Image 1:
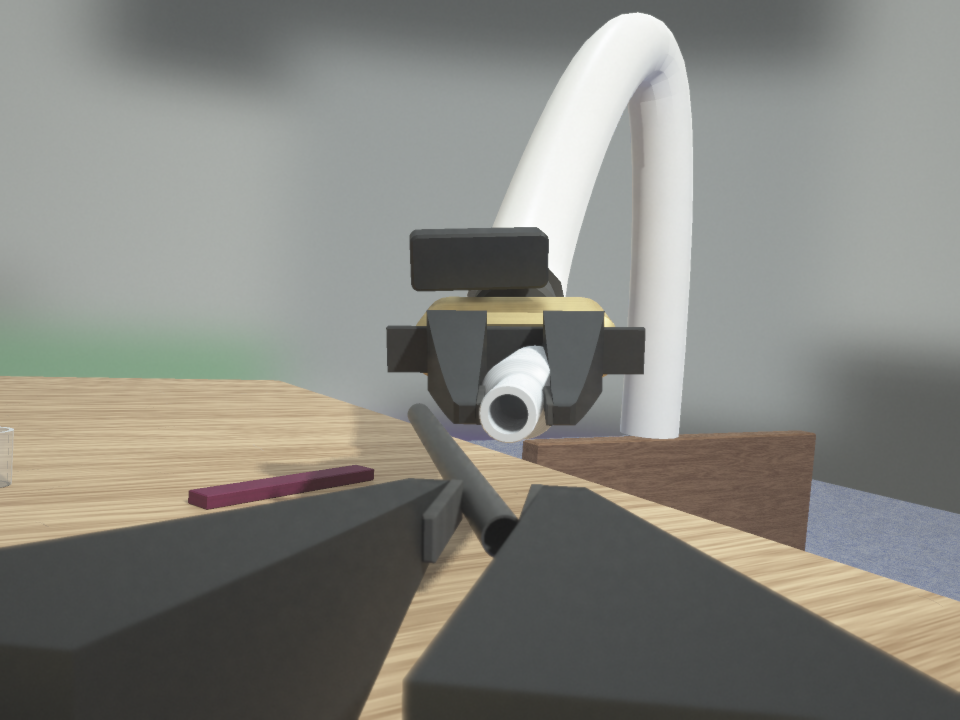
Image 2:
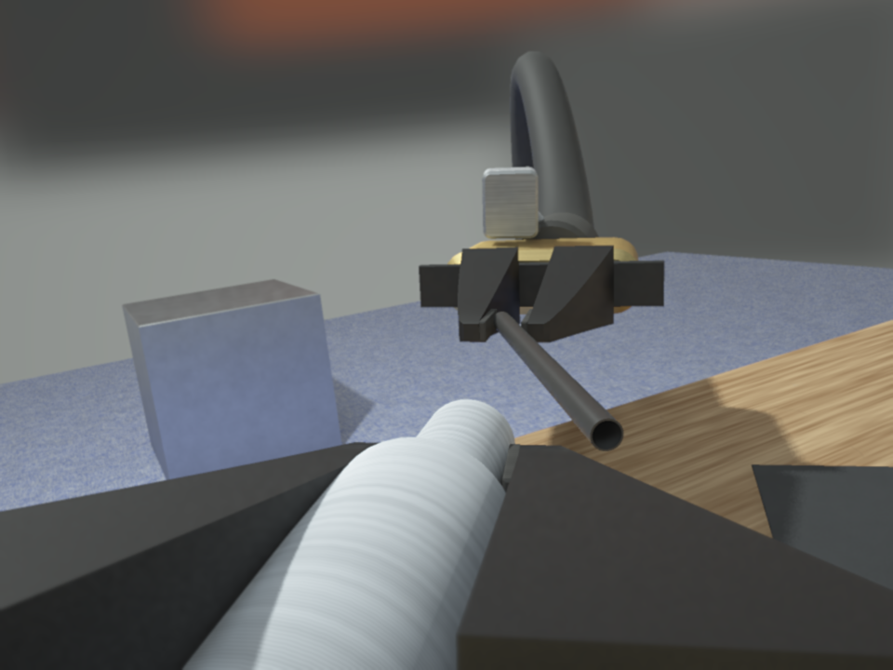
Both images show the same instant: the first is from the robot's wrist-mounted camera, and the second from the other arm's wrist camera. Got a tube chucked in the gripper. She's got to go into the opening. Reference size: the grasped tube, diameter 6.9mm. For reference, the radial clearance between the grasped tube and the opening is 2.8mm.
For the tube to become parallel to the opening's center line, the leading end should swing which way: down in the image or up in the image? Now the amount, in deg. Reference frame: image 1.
0 deg
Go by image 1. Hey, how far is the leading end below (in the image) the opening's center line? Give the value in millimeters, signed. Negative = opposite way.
-0.4
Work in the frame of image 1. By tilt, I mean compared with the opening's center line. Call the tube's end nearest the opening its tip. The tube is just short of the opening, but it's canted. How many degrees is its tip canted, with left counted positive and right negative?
+19°
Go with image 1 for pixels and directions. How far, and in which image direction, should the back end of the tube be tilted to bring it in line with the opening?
19° to the left
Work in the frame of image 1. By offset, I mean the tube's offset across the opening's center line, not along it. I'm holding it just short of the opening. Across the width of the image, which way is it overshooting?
To the left.
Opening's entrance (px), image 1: (508, 414)
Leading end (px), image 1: (418, 414)
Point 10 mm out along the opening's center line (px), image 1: (504, 419)
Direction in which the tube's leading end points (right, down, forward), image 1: [-0.18, -0.08, 0.98]
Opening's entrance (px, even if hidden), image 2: (470, 442)
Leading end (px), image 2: (607, 435)
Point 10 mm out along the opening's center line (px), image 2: (479, 426)
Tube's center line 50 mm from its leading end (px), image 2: (548, 371)
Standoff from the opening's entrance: 7.5 mm
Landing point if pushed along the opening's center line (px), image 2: (606, 448)
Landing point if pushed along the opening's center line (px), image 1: (424, 411)
